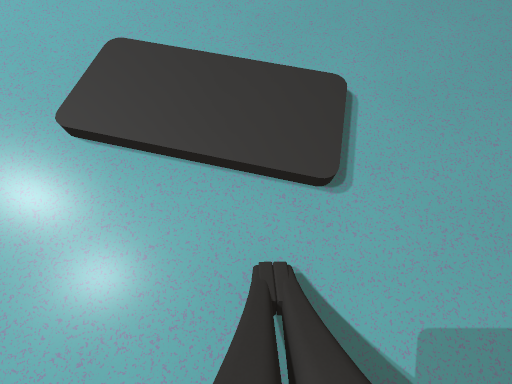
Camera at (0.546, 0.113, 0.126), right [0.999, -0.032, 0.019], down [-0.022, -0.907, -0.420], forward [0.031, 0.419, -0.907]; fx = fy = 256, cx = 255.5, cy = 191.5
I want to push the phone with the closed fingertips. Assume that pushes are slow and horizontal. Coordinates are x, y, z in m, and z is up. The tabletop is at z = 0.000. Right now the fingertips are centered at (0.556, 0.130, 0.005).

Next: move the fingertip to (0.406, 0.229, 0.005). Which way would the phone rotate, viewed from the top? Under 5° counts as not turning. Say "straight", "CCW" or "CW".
straight

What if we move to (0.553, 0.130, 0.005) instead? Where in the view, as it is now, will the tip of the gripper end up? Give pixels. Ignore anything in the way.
(265, 268)
